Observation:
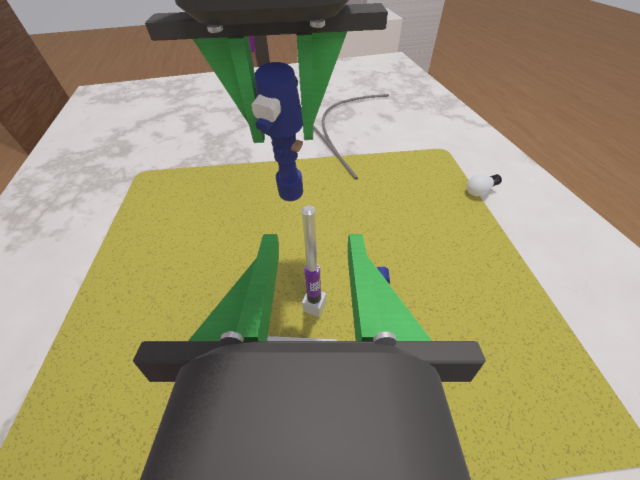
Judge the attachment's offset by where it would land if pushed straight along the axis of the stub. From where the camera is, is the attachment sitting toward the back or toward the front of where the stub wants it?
back

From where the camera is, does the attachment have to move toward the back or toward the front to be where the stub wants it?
front

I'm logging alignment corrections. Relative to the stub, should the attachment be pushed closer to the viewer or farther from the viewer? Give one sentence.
It should be pushed closer to the viewer.

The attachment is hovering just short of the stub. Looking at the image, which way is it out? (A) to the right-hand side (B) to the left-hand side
B

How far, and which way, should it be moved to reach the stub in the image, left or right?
9.5 mm right

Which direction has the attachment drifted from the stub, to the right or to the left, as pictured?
It has drifted to the left.

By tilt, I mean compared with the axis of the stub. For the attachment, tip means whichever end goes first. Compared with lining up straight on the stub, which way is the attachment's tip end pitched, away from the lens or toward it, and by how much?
Away from the lens, 12°
